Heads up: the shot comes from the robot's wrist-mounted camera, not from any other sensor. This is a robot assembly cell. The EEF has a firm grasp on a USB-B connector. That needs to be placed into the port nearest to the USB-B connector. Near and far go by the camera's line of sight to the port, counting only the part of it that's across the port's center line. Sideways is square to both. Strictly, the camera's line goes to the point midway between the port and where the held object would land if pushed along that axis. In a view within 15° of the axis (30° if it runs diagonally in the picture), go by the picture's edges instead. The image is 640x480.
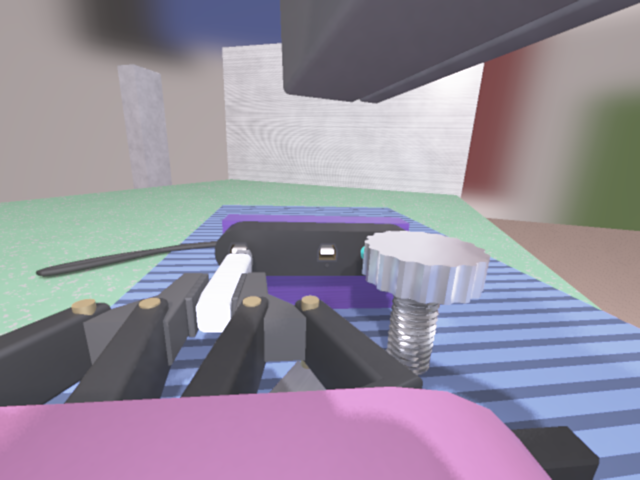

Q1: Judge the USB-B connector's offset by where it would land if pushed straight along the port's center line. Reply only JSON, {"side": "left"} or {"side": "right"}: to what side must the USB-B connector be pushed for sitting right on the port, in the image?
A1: {"side": "left"}
